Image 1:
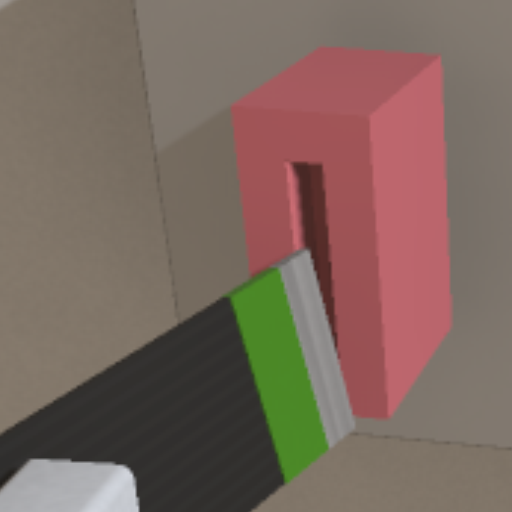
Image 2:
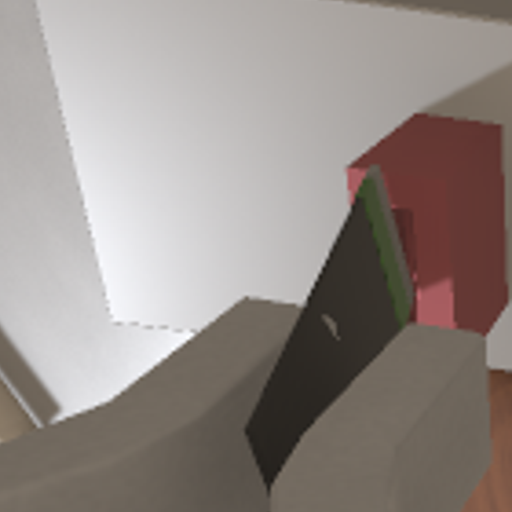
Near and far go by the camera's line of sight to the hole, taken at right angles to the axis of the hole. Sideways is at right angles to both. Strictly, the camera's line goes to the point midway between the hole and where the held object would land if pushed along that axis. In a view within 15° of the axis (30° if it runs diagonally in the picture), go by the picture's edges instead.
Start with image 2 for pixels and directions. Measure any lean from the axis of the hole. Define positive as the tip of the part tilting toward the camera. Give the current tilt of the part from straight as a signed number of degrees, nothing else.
-11
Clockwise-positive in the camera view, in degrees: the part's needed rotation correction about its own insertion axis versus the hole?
10°
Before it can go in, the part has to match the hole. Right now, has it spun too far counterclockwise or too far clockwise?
counterclockwise
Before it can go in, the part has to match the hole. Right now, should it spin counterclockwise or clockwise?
clockwise
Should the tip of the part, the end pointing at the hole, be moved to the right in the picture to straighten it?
Yes
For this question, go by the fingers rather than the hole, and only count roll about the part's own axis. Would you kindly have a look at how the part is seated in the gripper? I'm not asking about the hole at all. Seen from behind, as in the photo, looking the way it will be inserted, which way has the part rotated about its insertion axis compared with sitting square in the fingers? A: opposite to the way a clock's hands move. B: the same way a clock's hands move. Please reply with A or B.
A
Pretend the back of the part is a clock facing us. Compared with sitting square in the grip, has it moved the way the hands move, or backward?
It has moved backward, 11°.
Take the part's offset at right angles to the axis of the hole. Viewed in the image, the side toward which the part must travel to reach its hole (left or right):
Right
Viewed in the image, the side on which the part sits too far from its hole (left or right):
Left
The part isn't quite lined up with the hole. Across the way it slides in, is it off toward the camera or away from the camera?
toward
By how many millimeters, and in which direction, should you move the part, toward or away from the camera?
3.8 mm away from the camera
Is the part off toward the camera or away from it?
toward
